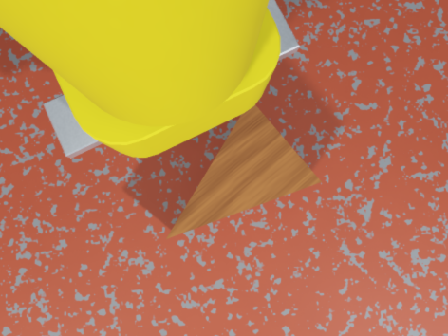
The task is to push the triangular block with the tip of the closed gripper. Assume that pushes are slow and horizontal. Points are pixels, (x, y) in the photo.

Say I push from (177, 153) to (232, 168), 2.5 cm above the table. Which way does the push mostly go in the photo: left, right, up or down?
right

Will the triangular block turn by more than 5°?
No
